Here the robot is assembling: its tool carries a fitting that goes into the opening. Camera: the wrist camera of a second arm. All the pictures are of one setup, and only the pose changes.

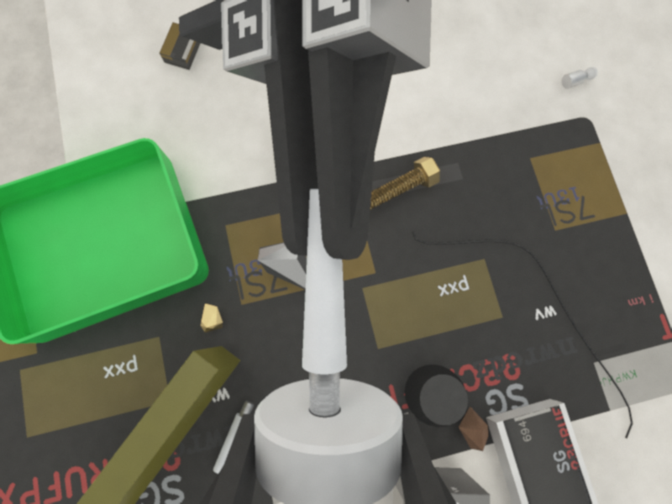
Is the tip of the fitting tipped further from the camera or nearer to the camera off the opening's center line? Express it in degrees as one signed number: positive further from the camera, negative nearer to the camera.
0
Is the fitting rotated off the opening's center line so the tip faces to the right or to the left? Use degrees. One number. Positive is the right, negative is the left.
0

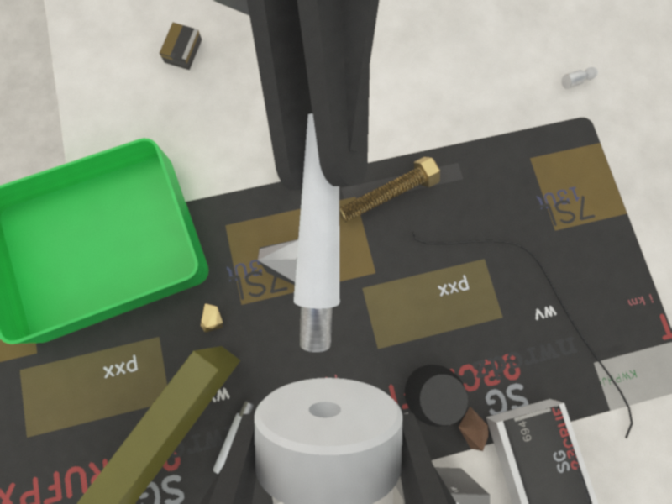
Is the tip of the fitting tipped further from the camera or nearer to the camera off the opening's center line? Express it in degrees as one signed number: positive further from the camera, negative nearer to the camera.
+4
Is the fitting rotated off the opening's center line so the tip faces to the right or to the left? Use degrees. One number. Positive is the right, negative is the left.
-2

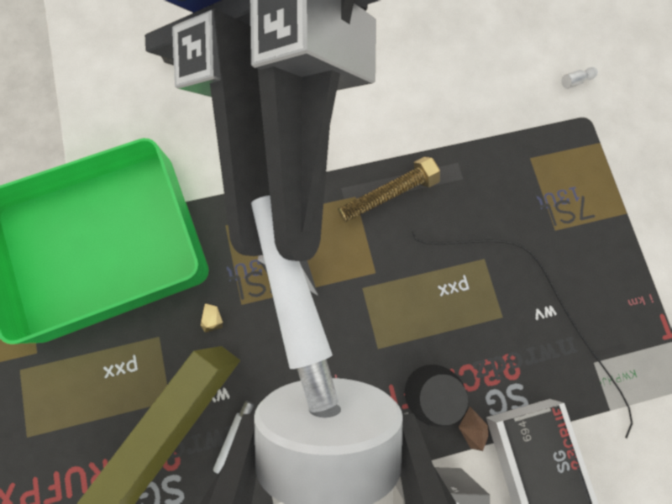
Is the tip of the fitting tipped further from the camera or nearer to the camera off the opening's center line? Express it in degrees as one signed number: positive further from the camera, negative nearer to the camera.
-13
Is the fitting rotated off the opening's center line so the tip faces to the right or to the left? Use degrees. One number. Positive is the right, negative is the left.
+17

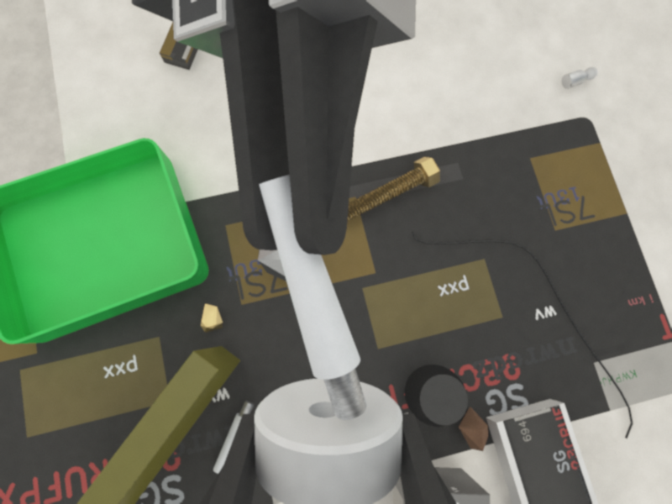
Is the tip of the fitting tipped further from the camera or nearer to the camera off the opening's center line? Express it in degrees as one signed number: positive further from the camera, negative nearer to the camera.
+4
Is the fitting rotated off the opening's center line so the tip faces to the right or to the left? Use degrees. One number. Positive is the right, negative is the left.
+17

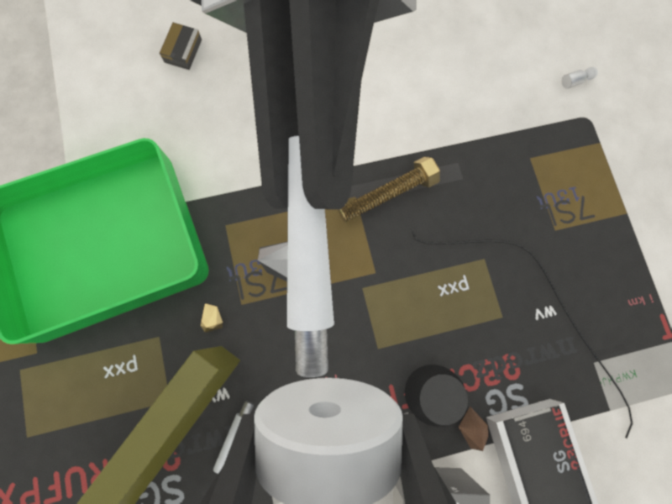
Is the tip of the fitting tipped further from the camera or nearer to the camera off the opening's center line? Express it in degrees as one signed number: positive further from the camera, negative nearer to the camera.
-2
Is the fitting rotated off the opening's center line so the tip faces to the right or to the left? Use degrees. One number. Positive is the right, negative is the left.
+2

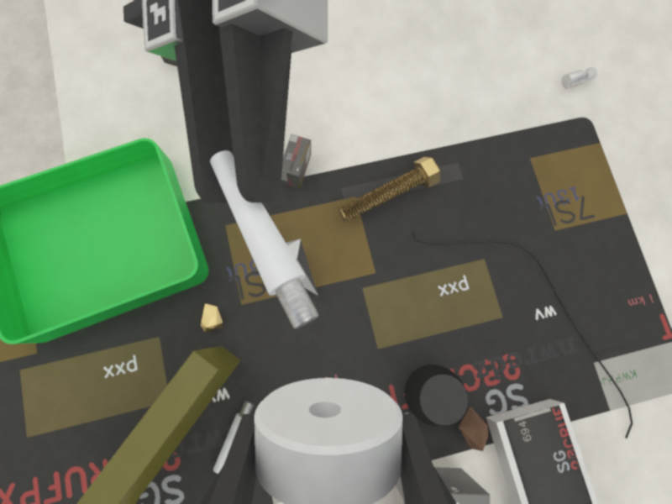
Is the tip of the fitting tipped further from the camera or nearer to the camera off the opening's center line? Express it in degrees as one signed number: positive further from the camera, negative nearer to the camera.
-22
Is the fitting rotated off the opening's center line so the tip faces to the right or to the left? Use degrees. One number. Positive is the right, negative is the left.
+28
